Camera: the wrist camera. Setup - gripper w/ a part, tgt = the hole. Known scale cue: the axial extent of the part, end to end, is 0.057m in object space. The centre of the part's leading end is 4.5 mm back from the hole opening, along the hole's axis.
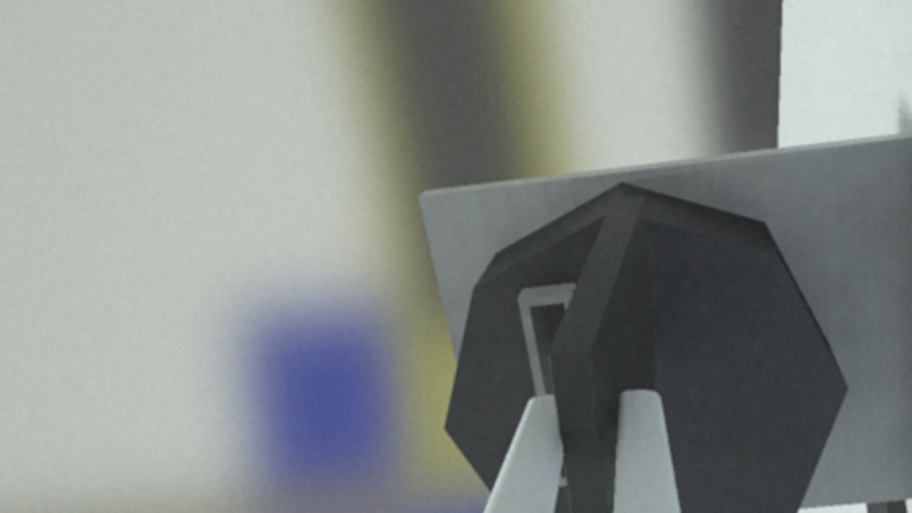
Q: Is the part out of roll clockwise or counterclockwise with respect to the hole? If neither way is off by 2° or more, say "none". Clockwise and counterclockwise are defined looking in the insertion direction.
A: clockwise

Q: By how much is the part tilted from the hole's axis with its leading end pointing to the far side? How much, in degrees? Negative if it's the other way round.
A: -9.8

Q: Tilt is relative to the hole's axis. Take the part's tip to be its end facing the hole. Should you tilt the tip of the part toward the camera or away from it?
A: away

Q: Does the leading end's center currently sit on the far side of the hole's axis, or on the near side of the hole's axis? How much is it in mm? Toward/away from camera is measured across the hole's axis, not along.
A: near side, 28.8 mm

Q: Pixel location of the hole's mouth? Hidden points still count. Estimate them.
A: [562, 394]

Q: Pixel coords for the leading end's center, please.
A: [636, 290]

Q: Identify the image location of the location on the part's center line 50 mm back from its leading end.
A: [592, 440]

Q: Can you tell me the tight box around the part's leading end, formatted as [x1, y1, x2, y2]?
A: [613, 196, 656, 374]

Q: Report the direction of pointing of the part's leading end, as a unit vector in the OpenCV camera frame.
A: [0.13, -0.52, 0.84]

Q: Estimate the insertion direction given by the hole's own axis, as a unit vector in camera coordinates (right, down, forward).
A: [0.03, -0.39, 0.92]

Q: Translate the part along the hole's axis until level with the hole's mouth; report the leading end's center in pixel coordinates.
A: [637, 283]

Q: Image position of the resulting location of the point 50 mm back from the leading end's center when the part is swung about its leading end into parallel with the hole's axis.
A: [624, 399]
